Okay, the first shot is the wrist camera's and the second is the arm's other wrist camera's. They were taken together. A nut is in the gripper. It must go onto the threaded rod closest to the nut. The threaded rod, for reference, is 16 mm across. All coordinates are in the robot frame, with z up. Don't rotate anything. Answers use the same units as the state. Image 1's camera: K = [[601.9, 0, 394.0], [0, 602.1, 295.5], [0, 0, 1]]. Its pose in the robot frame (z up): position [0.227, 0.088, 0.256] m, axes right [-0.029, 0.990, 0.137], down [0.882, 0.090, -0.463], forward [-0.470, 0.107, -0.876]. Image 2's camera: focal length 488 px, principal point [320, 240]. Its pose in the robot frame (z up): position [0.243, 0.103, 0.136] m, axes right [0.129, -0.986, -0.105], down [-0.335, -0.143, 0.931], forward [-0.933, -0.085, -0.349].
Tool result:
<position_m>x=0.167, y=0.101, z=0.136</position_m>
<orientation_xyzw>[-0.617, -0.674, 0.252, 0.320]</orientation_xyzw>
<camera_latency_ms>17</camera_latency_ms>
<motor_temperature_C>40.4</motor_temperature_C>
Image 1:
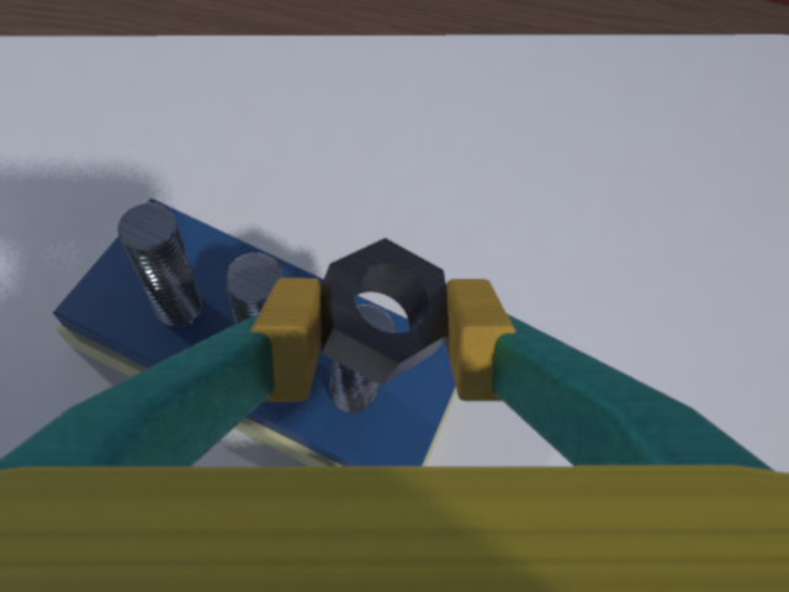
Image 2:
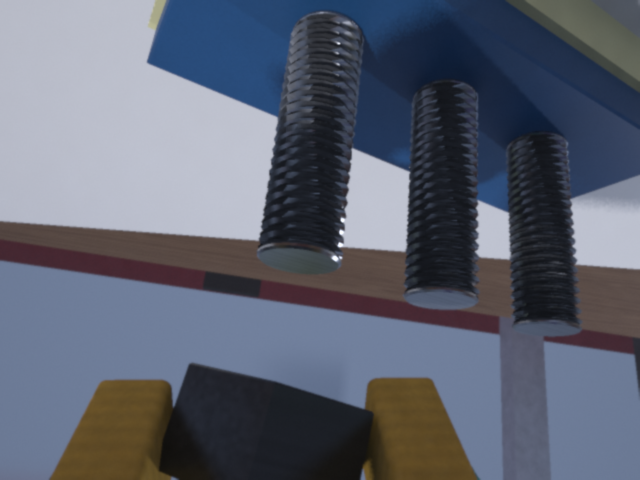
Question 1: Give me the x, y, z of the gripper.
x=0.167, y=0.101, z=0.136
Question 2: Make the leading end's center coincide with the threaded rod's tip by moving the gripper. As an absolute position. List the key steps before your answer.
Now at x=0.167, y=0.101, z=0.136
Move by x=-0.009, y=0.000, z=-0.023
x: 0.167 - 0.009 = 0.158
y: 0.101 + 0.000 = 0.101
z: 0.136 - 0.023 = 0.113
=> x=0.158, y=0.101, z=0.113
